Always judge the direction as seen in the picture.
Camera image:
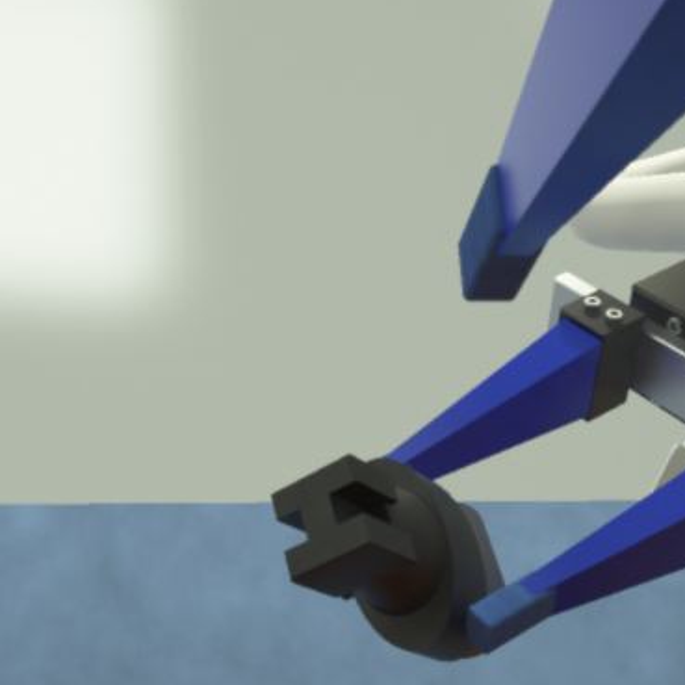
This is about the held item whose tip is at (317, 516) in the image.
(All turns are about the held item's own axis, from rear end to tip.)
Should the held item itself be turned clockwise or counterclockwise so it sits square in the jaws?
counterclockwise
